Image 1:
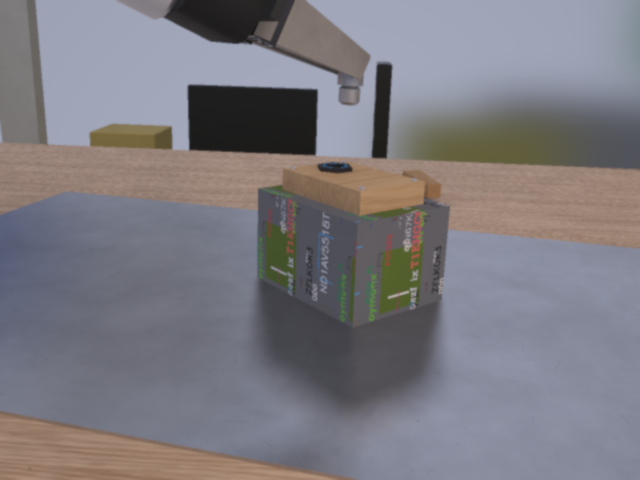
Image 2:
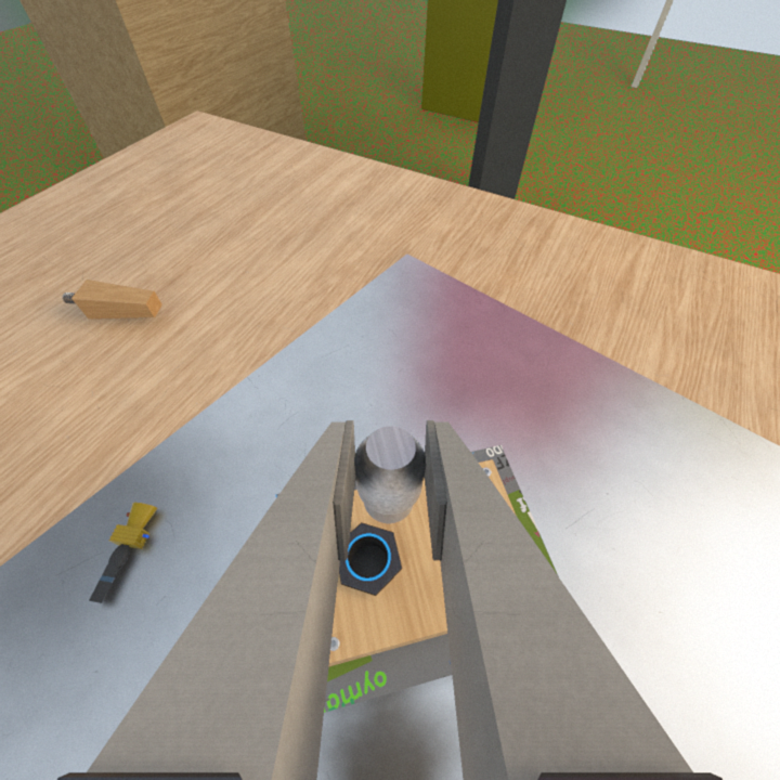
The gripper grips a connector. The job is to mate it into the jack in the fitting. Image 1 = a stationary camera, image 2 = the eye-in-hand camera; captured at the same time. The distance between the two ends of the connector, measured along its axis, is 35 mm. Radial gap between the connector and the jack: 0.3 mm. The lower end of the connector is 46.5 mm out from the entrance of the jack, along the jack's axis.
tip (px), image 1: (348, 104)
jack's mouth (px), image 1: (335, 165)
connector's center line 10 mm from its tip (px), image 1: (349, 90)
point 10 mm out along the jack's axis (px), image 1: (335, 152)
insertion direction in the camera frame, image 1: [-0.03, 0.95, 0.30]
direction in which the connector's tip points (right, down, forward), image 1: [-0.06, 0.95, 0.29]
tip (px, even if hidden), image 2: (388, 501)
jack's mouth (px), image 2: (368, 556)
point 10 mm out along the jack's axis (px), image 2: (367, 549)
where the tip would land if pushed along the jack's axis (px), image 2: (388, 542)
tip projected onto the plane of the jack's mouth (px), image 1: (346, 167)
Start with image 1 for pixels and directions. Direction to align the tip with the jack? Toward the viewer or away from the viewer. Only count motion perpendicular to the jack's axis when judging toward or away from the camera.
away
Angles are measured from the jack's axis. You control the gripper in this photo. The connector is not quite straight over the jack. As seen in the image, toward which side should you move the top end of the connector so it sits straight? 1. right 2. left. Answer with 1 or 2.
2
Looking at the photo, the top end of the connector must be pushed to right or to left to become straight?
left
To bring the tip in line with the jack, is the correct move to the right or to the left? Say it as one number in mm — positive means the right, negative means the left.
-8.4
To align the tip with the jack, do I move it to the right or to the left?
left
